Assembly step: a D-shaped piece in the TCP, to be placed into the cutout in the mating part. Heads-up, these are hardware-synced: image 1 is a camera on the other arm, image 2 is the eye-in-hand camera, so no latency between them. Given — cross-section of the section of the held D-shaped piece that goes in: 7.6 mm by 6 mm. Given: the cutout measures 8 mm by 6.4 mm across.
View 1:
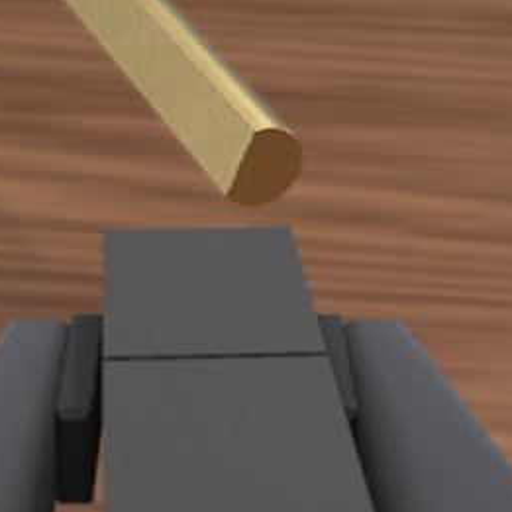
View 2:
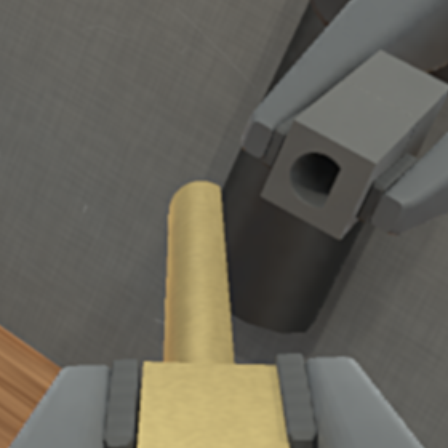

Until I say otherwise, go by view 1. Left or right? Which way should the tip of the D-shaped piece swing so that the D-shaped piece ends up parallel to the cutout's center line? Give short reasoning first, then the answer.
Tip at (262, 167)
30 mm back along its center line: (129, 16)
If it were straight, that would be at (236, 73)
The difference has a component of 93.3 px left
At about 10.28 px/mm, that's 93.3 / 10.28 = 9.1 mm
Its tail end leans asin(9.1 / 30) = 18° that way, so its tip points right
Answer: Left
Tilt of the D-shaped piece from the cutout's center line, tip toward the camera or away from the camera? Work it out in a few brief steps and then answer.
Tip at (262, 167)
30 mm back along its center line: (129, 16)
If it were straight, that would be at (236, 73)
The difference has a component of 83.7 px toward the camera
At about 9.97 px/mm, that's 83.7 / 9.97 = 8.4 mm
Its tail end leans asin(8.4 / 30) = 16° that way, so its tip points away from the camera
Answer: Away
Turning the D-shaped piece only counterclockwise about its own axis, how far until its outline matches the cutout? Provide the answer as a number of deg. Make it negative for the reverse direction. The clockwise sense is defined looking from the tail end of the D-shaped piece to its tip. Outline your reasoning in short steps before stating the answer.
Across its tip, its midline runs from (244, 207) to (279, 127)
Matched to the cutout, that would run from (259, 206) to (265, 127)
So it's rolled about 21° counterclockwise
Answer: -21
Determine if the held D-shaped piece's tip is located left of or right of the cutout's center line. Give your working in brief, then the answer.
Tip at (262, 167), cutout at (197, 314)
Gap along the axis ≈ 26.8 mm
Pushed straight in, it lands at (295, 288)
Its miss has a component of 100.9 px right
Scale that way ≈ 14.63 px/mm
Offset = 100.9 / 14.63 = 6.9 mm
Answer: Right
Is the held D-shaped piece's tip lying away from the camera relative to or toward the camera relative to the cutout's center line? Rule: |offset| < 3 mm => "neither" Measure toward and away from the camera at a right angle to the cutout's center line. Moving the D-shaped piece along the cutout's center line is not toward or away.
neither
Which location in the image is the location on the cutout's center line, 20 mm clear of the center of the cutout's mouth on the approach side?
(184, 216)
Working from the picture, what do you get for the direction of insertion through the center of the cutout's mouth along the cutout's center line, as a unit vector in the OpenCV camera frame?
[0.05, 0.29, -0.95]
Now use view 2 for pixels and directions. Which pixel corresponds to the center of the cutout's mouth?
(316, 180)
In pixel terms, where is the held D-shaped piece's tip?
(200, 211)
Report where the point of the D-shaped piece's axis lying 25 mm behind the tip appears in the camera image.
(203, 281)
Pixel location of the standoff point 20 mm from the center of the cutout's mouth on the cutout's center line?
(263, 230)
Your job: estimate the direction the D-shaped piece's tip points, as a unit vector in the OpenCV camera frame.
[0.01, -0.29, 0.96]
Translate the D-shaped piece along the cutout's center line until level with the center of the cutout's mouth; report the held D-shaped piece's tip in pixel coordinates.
(279, 146)
